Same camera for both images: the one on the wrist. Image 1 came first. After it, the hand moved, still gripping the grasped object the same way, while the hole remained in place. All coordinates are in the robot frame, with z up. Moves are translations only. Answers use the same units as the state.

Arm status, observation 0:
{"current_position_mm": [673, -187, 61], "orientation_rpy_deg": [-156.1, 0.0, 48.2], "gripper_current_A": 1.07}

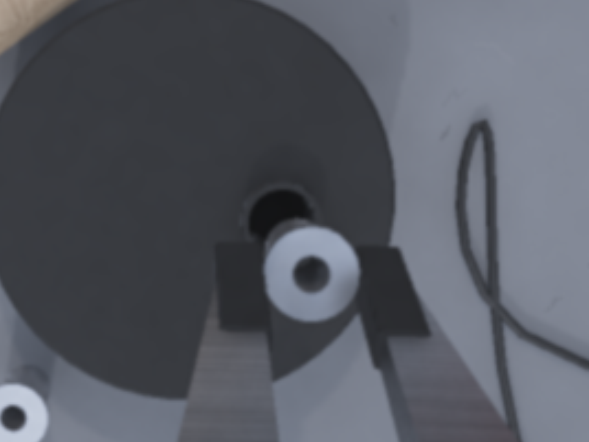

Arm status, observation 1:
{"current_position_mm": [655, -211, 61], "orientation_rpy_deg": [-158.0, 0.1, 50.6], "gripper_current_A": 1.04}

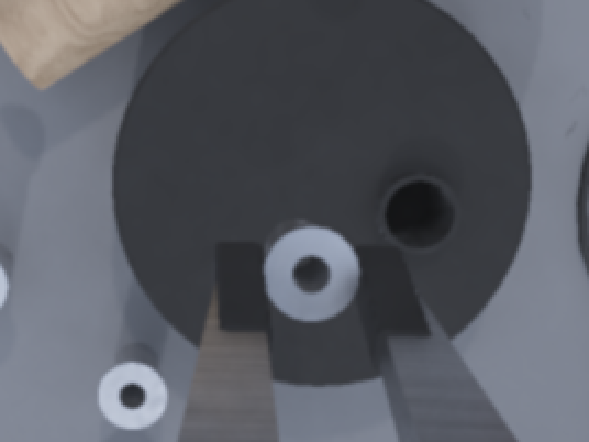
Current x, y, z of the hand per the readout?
[655, -211, 61]
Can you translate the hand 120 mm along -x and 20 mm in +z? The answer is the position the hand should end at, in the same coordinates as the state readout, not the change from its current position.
[535, -211, 81]
